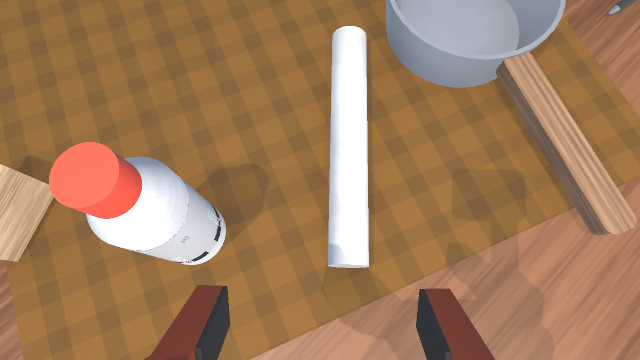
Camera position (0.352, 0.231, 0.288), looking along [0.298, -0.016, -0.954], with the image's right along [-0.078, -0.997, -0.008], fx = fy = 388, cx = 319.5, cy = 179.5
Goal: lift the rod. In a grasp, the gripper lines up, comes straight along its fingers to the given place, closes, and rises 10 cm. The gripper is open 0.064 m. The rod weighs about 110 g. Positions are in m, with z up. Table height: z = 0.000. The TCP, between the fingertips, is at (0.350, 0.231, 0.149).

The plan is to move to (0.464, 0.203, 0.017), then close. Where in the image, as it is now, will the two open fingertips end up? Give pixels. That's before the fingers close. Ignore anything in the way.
(306, 142) and (390, 142)

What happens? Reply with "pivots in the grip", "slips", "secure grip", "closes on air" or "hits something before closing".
secure grip

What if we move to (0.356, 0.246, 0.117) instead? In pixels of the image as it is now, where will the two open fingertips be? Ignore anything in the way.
(210, 292) and (361, 294)

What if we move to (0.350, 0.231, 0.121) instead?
(245, 304) and (401, 306)
